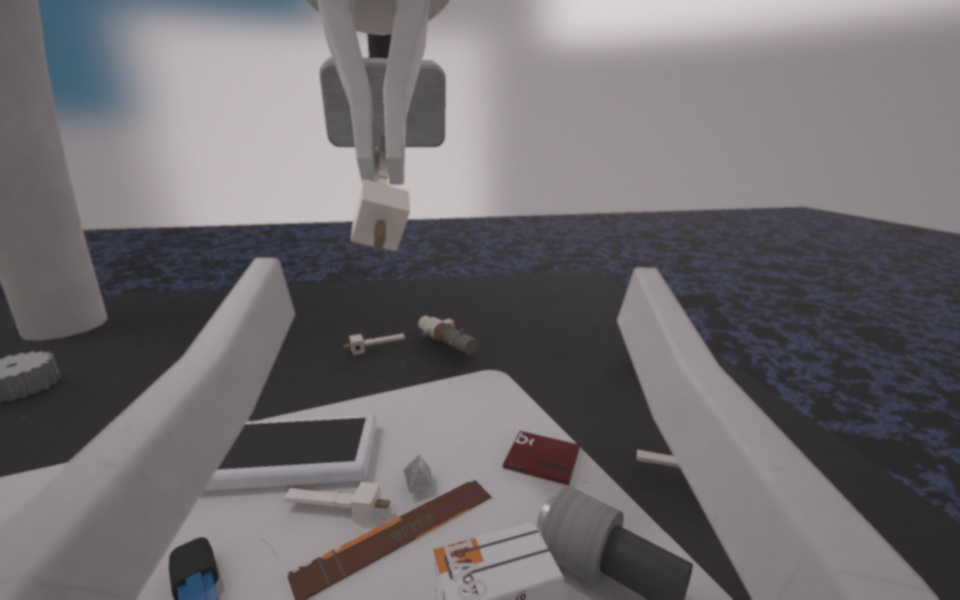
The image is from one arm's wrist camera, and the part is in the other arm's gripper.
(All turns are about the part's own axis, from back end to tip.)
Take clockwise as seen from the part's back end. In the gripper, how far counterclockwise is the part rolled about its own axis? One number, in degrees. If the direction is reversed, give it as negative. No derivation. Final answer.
19
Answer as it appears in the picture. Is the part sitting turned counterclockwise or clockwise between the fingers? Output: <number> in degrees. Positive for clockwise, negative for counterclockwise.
19
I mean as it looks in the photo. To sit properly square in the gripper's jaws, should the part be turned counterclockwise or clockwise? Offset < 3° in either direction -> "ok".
counterclockwise
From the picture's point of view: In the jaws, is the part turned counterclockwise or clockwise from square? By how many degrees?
clockwise, 19°
